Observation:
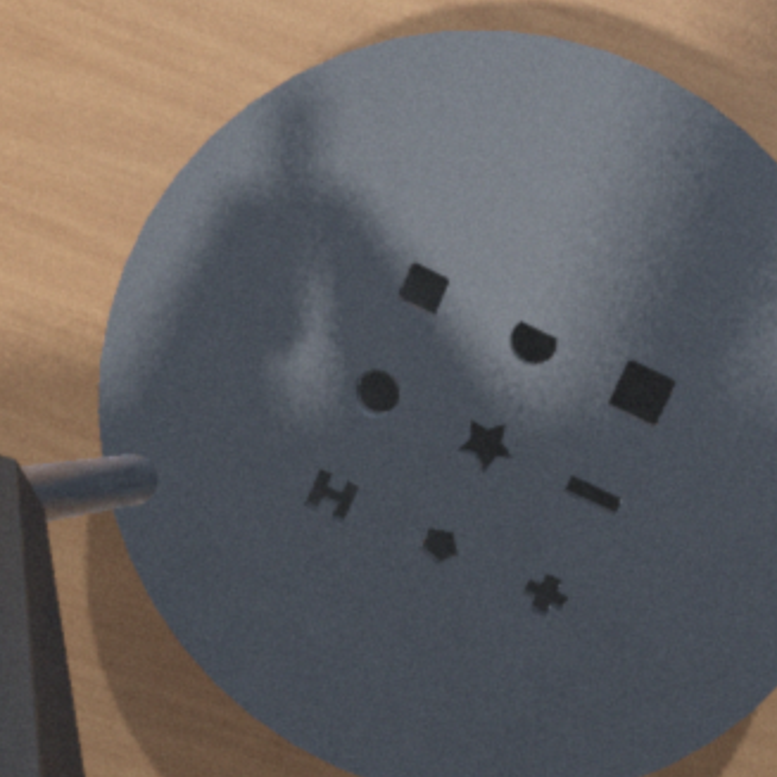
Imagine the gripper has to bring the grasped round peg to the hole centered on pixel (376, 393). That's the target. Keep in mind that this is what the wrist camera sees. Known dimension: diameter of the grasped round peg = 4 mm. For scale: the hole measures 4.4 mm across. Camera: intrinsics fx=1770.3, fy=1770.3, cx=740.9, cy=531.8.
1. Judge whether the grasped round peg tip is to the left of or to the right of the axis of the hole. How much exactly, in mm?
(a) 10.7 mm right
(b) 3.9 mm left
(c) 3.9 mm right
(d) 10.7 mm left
d
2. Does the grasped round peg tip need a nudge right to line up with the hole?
yes
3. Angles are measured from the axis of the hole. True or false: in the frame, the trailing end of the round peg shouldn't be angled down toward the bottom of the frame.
False
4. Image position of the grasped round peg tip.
[132, 479]
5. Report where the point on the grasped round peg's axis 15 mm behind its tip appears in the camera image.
[60, 490]
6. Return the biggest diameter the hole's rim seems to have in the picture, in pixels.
44 px
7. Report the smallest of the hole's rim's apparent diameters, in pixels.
41 px
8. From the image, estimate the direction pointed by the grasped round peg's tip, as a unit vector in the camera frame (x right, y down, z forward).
[0.00, -0.08, 1.00]
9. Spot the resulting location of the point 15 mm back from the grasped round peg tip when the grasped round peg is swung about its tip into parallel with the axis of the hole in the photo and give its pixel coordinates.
[62, 521]
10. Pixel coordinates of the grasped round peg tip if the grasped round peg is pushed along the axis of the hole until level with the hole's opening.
[273, 396]
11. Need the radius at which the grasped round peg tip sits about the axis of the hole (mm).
10.7 mm
